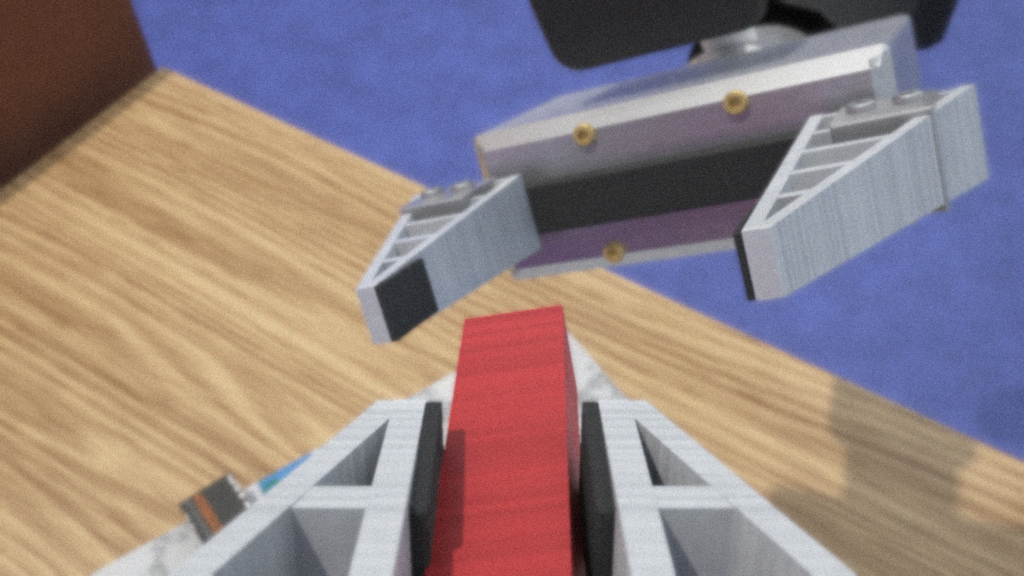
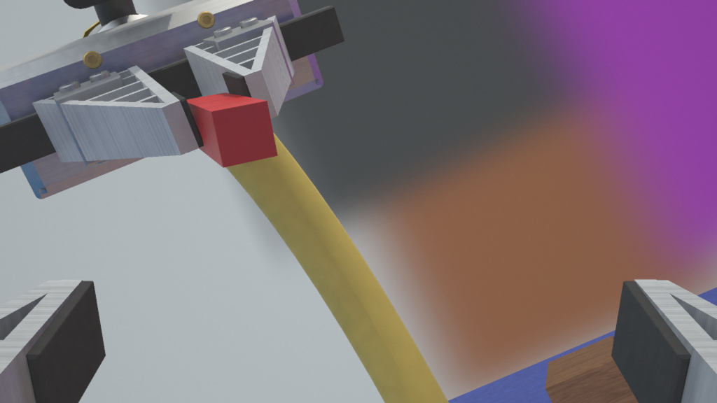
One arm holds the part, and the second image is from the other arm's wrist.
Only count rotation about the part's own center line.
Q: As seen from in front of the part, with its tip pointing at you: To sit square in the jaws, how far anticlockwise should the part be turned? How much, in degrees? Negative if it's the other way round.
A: 10
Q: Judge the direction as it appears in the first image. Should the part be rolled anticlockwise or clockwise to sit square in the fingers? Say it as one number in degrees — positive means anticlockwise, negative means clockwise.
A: -10
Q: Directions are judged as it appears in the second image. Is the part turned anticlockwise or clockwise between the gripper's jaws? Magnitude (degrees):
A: 10° clockwise
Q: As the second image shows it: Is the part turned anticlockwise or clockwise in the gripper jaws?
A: clockwise
